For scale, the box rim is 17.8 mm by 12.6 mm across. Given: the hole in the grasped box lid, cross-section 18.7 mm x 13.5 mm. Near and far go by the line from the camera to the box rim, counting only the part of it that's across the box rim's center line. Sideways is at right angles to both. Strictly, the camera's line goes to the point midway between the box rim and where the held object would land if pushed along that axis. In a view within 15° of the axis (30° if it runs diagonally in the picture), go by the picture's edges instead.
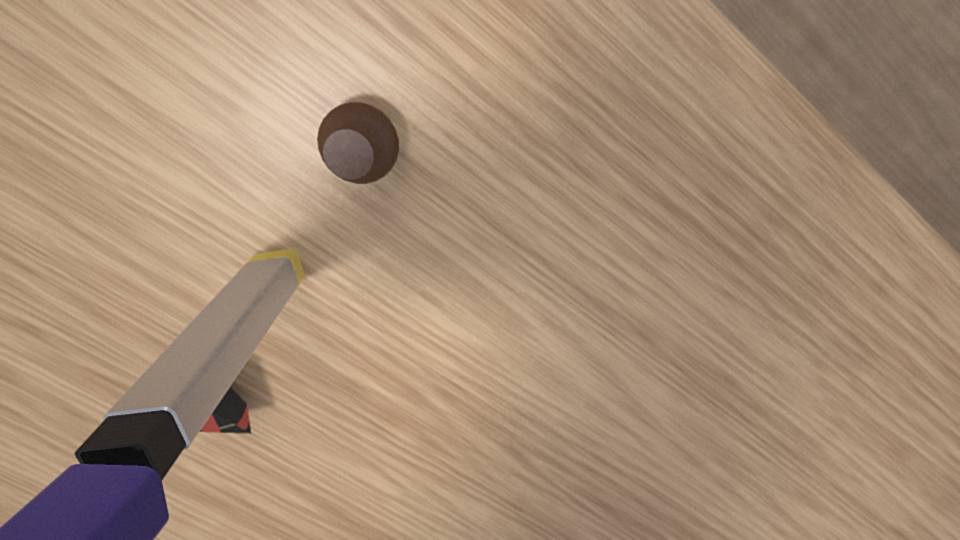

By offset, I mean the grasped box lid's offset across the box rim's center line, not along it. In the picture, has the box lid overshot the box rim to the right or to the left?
It has overshot to the right.

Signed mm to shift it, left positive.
3.7 mm

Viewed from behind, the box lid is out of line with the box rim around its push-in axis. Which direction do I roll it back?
Counterclockwise

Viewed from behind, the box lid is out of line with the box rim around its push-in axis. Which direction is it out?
Clockwise

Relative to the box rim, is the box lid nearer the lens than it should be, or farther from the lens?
Nearer

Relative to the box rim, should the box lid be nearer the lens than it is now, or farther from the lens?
Farther

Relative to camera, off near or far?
Near

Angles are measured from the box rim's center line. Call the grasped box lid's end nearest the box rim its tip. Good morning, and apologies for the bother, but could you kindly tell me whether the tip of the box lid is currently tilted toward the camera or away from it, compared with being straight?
Away

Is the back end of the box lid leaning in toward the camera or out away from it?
toward

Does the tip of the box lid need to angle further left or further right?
Further left
